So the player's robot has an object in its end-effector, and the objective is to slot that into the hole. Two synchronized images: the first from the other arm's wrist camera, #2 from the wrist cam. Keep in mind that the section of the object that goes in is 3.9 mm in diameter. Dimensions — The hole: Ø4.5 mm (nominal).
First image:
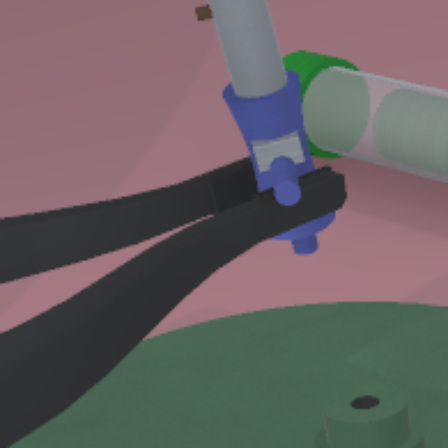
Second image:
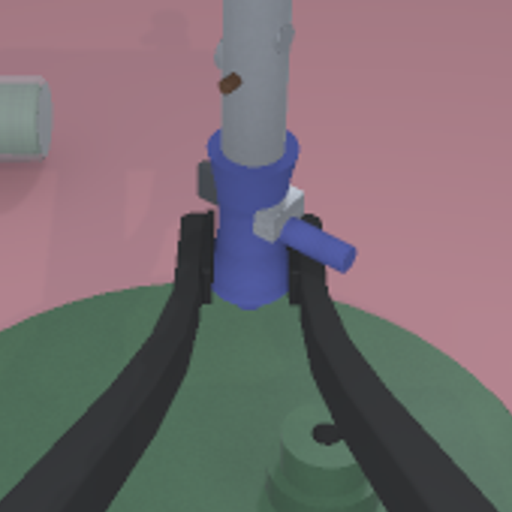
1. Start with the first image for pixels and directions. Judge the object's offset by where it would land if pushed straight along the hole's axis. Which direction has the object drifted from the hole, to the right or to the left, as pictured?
It has drifted to the left.
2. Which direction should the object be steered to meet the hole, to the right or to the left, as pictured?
It should be steered to the right.
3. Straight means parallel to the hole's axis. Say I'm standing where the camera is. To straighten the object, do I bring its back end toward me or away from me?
Away
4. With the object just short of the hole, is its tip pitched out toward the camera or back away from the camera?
Back away from the camera
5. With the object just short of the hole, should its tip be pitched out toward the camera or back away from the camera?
Out toward the camera
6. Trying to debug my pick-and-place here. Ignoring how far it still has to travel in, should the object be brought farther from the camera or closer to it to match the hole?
Closer
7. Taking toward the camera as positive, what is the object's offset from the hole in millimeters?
-10.9 mm
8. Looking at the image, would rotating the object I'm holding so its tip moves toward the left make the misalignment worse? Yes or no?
No
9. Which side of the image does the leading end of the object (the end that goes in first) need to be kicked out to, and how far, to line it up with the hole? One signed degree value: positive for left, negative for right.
6°
